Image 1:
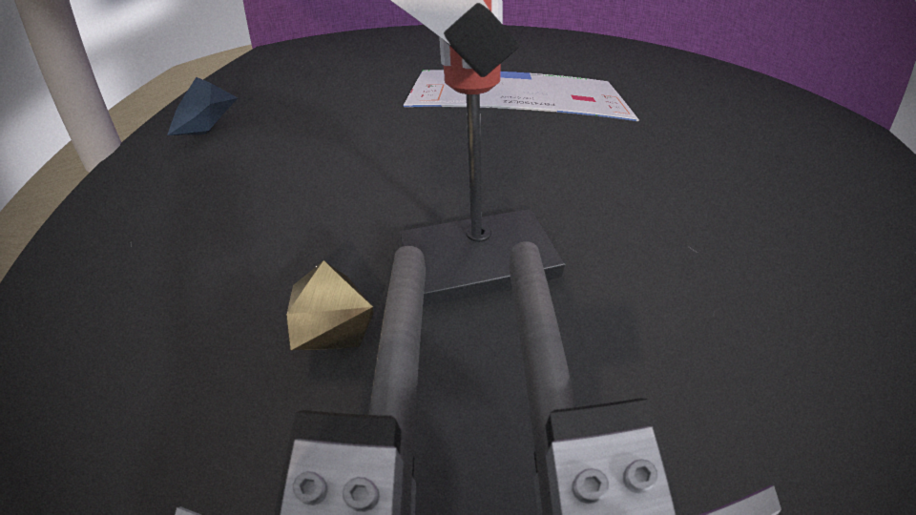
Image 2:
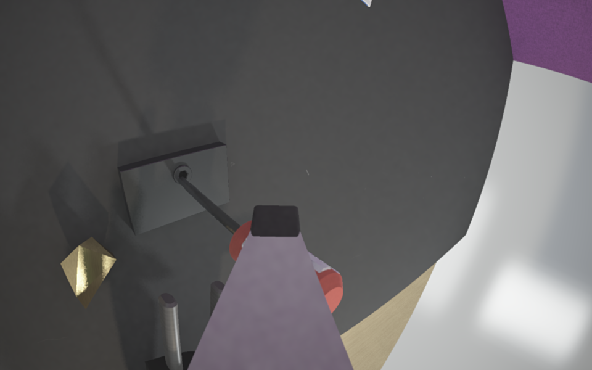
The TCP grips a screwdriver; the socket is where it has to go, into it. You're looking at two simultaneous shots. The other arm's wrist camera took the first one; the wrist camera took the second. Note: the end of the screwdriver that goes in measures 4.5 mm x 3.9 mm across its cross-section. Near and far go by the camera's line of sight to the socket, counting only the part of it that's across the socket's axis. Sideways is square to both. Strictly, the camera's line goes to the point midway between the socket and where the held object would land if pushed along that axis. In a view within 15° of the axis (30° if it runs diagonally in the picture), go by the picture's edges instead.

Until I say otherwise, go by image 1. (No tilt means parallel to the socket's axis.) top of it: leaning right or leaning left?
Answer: left

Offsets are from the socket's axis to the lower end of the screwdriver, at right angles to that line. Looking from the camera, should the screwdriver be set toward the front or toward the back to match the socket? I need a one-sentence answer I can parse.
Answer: It should be set toward the back.

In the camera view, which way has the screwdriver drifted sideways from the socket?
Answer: To the left

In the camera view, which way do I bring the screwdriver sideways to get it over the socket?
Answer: To the right

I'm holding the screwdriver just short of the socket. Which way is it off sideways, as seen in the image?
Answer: Left.
